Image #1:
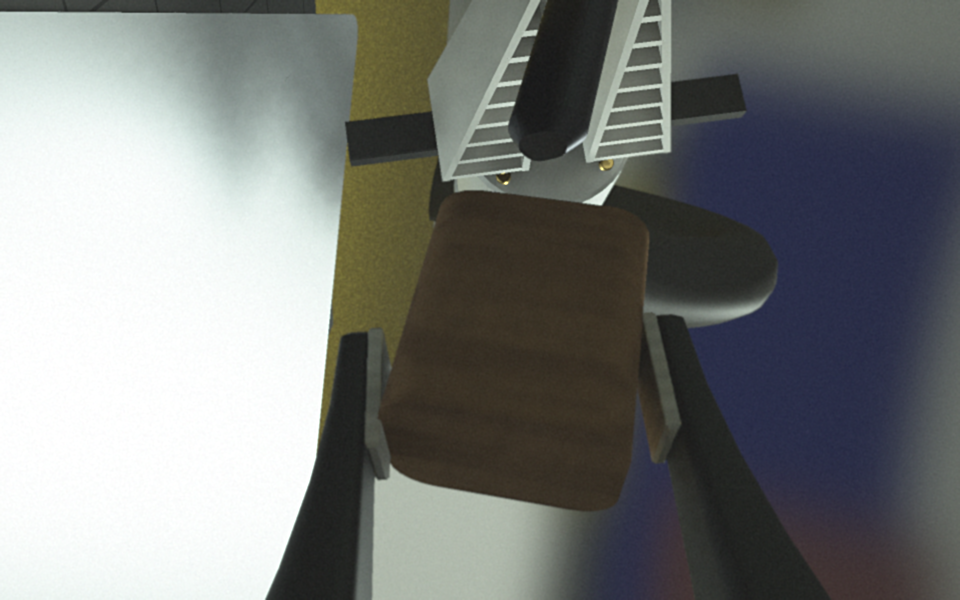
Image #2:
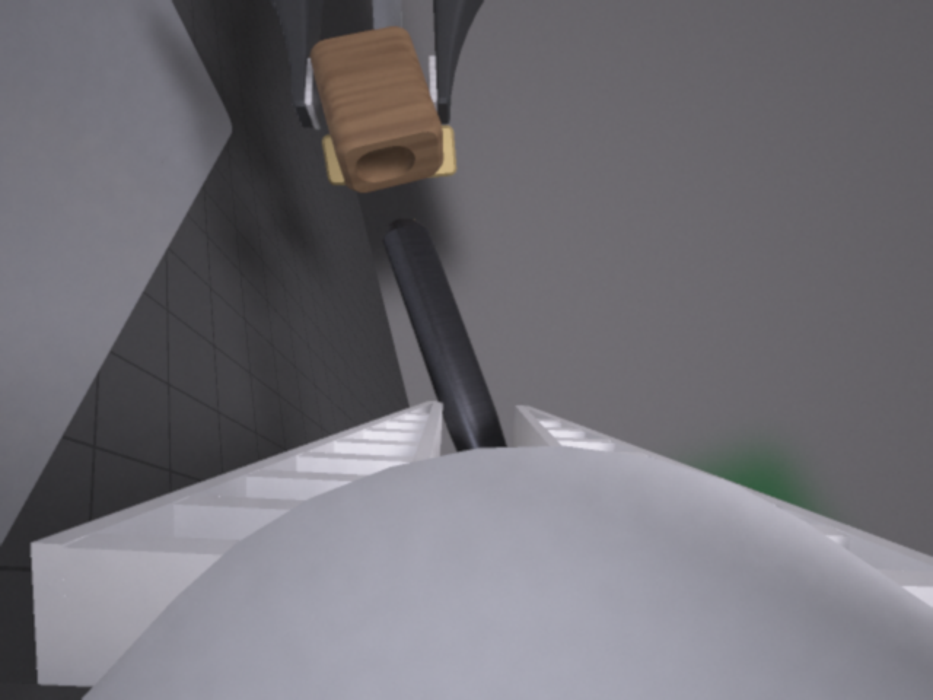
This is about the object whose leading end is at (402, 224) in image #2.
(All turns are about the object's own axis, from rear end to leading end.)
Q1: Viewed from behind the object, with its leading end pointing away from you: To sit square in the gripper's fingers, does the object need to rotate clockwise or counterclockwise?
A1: Counterclockwise
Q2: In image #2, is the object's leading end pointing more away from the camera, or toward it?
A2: Away
